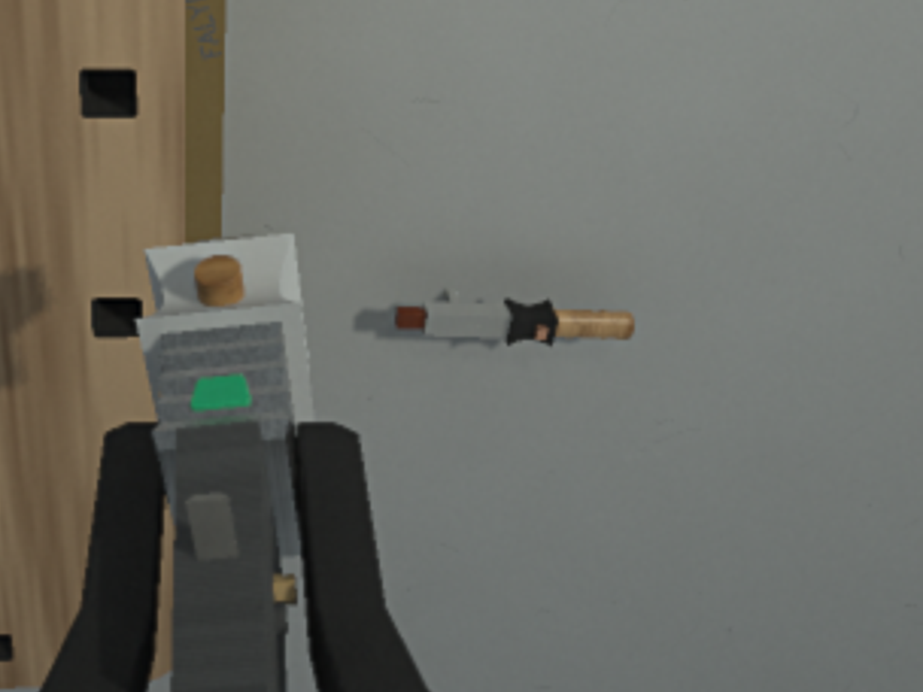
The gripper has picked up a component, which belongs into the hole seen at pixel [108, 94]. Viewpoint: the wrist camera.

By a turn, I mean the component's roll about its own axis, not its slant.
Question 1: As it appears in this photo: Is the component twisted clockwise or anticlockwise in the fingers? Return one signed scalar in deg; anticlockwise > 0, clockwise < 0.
8
